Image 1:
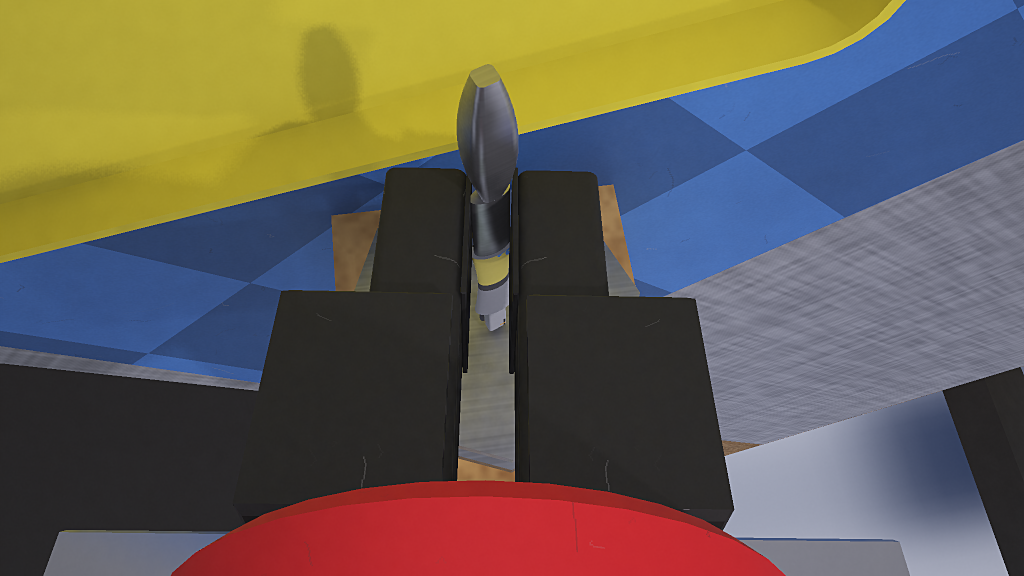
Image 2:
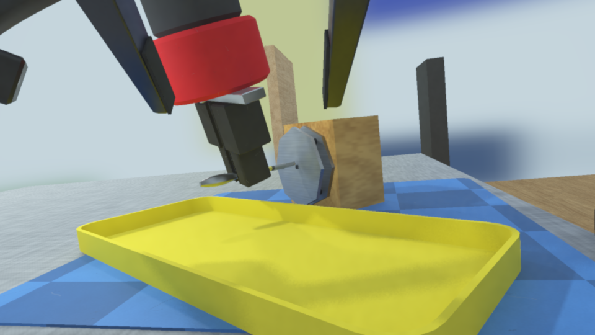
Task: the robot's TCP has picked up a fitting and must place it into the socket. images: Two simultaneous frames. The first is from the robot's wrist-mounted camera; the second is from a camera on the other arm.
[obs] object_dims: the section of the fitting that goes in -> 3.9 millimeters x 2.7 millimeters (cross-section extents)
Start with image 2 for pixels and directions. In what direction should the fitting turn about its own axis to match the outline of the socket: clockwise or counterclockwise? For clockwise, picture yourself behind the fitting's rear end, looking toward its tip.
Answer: Clockwise

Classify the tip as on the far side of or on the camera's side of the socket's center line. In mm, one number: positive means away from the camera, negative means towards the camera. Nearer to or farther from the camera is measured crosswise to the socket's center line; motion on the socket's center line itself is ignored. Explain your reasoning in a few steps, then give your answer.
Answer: Image 2: tip at (294, 163), socket at (296, 167)
Image 1: tip at (495, 322), socket at (489, 313)
Let g be the gap along the axis, d the offset away from image 2's camera, and s the offset downward in image 2
s ≈ -3.0 mm
In image 2 it looks 1.7 mm out along the axis: 0.85 g + 0.53 d = 1.7
In image 1 it looks 1.1 mm across the axis (right is positive): 0.97 d - 0.23 s = 1.1
Solving: g = 1.7 mm, d = 0.4 mm
Answer: +0.4

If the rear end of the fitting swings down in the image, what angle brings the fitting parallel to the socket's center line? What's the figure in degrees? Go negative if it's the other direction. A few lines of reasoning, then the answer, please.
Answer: Tip at (294, 163)
50 mm back along its center line: (235, 176)
If it were straight, that would be at (234, 173)
The difference has a component of 3.3 px down in the image
At about 1.42 px/mm, that's 3.3 / 1.42 = 2.3 mm
Its rear end leans asin(2.3 / 50) = 3° that way, so its tip points up in the image
Answer: -3

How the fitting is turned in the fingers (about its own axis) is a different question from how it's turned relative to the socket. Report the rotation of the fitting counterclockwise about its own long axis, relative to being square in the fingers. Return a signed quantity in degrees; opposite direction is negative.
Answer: +29
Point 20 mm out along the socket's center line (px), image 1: (489, 273)
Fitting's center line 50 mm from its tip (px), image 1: (489, 189)
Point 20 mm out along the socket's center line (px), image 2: (274, 170)
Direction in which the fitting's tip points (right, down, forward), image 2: [0.82, -0.19, 0.54]
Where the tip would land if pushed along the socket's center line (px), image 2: (296, 163)
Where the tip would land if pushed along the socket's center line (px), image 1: (495, 325)

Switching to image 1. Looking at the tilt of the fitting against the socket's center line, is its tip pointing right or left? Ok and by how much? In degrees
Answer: Right, 1°

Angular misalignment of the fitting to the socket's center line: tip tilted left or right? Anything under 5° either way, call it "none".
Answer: none
